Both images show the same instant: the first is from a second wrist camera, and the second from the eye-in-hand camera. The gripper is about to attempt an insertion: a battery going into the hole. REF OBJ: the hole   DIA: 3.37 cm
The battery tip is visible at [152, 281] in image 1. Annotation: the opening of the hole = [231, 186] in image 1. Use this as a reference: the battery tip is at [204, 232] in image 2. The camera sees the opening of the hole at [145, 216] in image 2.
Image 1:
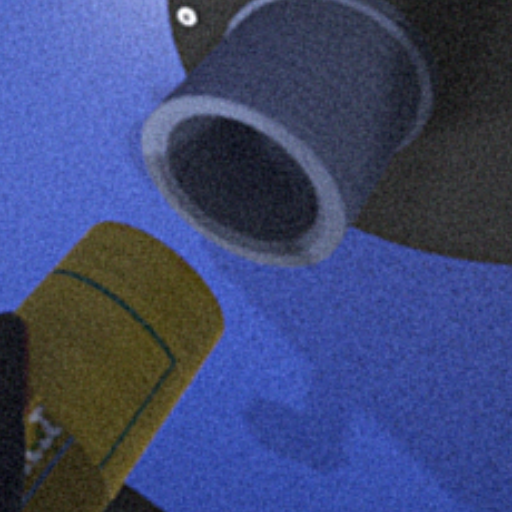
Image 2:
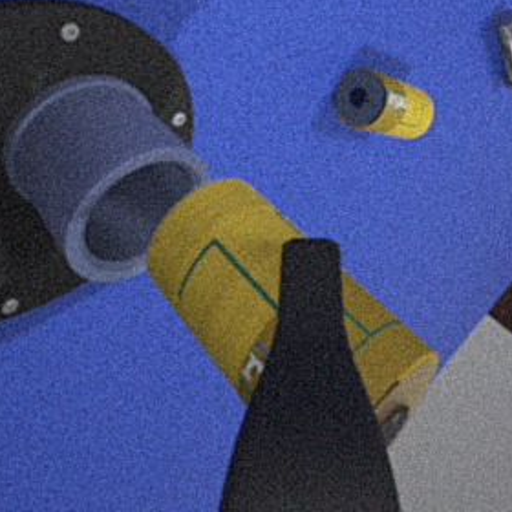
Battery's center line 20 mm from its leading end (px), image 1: [93, 356]
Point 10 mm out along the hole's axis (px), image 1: [206, 217]
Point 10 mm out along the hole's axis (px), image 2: [163, 237]
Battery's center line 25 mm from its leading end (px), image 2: [264, 298]
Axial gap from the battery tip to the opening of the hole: 23.1 mm
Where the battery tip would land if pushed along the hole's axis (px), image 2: [159, 183]
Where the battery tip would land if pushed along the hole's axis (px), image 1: [210, 208]
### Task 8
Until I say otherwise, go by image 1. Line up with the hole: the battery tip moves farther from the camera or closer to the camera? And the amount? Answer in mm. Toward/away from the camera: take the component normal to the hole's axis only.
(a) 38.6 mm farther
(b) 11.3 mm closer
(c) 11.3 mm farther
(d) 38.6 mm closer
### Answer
b
